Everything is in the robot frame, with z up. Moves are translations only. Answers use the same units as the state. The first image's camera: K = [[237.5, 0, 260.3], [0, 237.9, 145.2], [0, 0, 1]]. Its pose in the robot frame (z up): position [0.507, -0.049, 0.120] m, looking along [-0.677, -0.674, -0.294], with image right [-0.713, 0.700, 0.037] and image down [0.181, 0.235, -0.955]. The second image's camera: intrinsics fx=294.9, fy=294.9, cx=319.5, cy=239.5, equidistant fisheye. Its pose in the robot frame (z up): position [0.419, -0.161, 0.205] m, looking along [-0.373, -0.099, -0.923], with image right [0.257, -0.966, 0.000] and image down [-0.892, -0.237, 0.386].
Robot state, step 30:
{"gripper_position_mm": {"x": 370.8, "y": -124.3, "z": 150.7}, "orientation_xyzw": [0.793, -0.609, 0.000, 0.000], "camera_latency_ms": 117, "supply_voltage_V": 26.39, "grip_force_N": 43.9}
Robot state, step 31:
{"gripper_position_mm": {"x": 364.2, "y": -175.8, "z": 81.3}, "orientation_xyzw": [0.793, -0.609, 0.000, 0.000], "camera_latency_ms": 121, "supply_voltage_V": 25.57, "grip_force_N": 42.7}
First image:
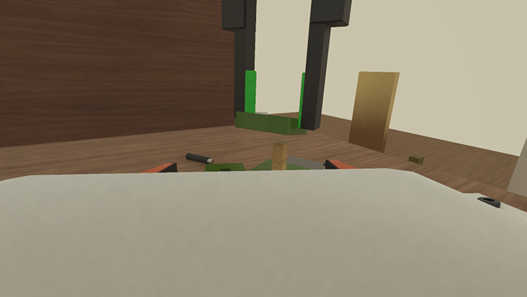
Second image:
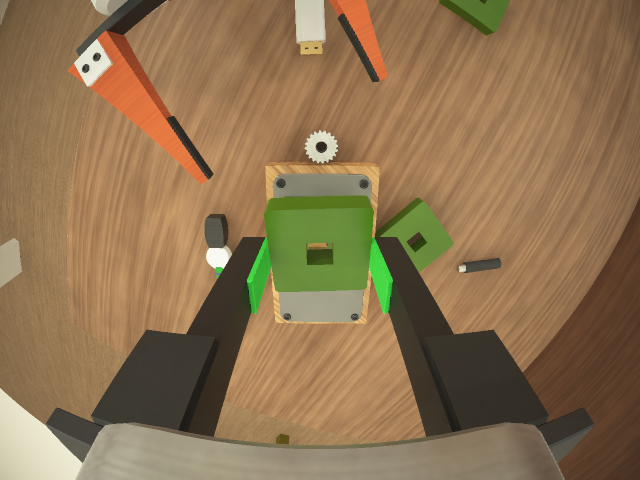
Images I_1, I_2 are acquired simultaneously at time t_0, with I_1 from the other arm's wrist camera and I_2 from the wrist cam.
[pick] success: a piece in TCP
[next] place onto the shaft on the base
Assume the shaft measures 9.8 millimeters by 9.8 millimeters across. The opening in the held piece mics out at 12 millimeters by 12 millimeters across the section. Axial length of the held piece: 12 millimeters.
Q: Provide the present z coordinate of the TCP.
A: 81.3

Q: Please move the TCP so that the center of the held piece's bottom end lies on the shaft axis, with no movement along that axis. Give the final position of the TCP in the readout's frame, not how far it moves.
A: {"x": 349.6, "y": -178.5, "z": 81.3}

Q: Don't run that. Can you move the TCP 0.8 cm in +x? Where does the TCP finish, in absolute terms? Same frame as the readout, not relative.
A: {"x": 372.2, "y": -175.8, "z": 81.3}

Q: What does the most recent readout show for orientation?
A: [0.793, -0.609, 0.000, 0.000]

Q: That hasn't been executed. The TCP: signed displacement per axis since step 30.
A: {"x": -6.6, "y": -51.5, "z": -69.4}
